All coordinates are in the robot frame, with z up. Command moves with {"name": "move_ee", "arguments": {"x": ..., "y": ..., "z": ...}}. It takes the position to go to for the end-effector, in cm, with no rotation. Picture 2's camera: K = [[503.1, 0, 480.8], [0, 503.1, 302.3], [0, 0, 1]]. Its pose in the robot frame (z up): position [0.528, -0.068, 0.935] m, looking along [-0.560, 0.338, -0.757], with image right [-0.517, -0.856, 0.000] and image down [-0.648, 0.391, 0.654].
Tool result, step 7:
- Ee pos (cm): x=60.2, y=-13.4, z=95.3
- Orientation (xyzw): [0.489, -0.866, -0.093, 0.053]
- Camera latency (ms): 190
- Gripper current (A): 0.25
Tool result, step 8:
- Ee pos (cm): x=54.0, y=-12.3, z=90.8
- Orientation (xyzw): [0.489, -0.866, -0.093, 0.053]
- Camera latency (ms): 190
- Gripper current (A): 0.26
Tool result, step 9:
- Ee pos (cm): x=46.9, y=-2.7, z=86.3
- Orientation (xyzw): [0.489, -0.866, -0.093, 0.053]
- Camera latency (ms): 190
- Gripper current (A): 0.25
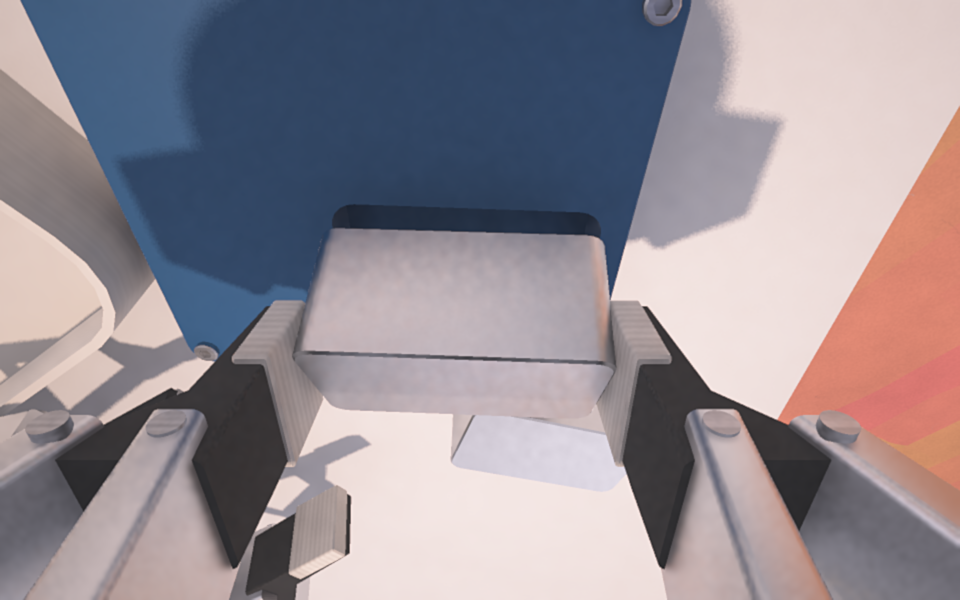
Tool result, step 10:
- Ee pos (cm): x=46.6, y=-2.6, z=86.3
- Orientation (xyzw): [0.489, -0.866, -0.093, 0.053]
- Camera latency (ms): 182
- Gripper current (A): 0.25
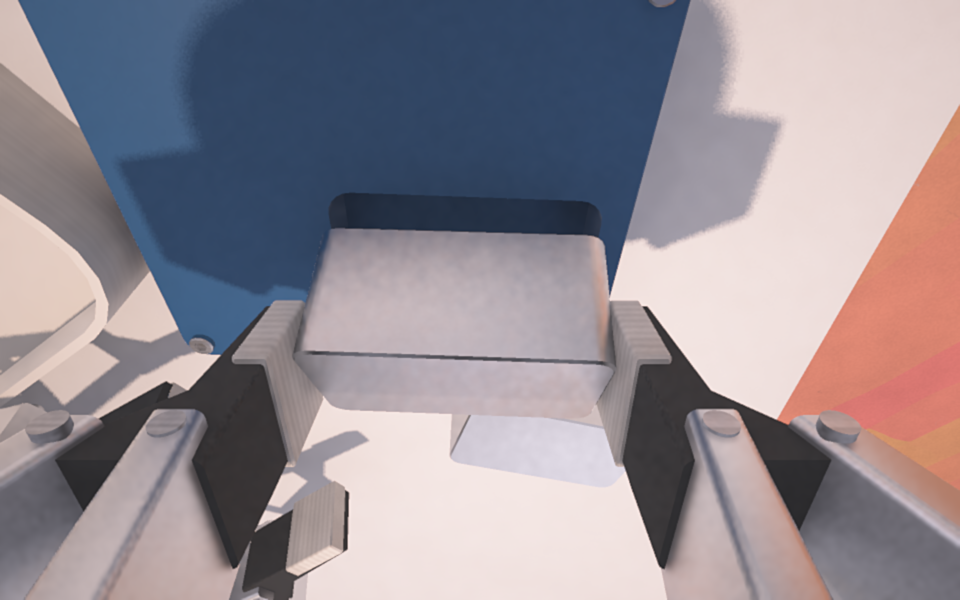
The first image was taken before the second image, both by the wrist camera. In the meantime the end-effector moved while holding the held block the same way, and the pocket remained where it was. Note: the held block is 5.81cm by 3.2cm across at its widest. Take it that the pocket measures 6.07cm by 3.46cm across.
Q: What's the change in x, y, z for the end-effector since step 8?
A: x=-7.4, y=9.7, z=-4.5
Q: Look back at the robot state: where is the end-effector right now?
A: x=46.6, y=-2.6, z=86.3
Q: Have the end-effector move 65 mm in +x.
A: {"name": "move_ee", "arguments": {"x": 53.1, "y": -2.6, "z": 86.3}}
